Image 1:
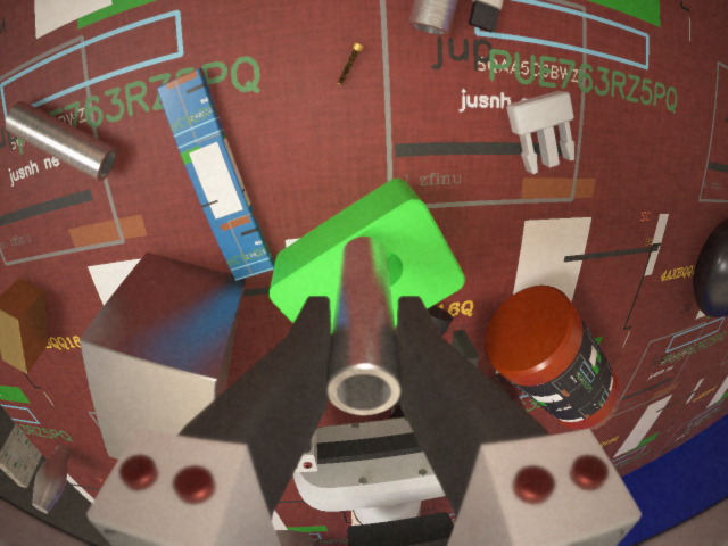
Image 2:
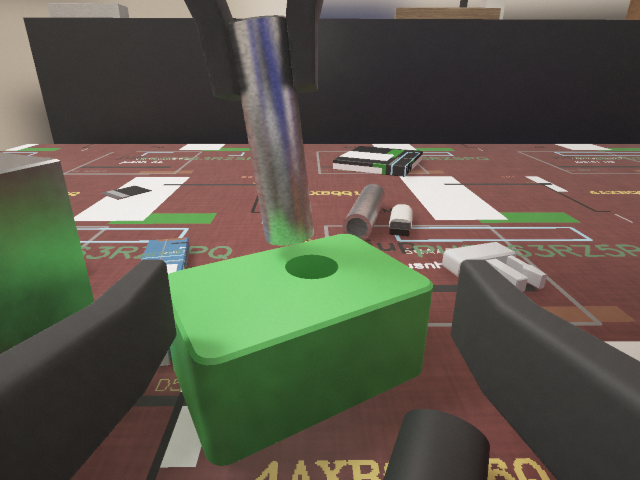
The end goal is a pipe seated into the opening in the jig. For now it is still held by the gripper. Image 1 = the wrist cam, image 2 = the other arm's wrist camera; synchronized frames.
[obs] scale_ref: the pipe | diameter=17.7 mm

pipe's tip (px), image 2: (289, 235)

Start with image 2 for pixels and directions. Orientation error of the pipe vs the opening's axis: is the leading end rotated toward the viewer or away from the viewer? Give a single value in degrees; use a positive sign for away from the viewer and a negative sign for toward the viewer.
-1

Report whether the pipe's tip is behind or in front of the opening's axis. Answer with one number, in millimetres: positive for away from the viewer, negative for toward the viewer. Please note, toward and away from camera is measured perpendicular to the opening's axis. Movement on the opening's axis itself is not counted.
11

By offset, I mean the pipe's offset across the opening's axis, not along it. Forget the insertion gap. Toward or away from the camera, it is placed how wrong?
Too far away from the camera

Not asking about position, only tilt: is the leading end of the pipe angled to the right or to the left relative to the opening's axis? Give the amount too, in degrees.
7° right

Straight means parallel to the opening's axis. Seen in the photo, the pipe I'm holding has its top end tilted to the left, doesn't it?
Yes
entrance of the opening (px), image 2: (311, 266)
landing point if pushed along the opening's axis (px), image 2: (290, 252)
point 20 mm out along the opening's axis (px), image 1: (390, 296)
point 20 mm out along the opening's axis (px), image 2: (311, 211)
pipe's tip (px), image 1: (363, 257)
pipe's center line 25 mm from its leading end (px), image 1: (363, 291)
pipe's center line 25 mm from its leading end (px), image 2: (279, 167)
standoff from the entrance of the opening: 7 mm
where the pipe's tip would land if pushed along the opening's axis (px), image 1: (361, 249)
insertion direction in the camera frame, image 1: [-0.12, -0.49, 0.87]
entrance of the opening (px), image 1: (381, 270)

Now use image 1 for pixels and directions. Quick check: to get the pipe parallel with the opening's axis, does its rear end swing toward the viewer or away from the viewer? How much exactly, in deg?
2° away

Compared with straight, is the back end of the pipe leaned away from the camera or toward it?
Toward the camera
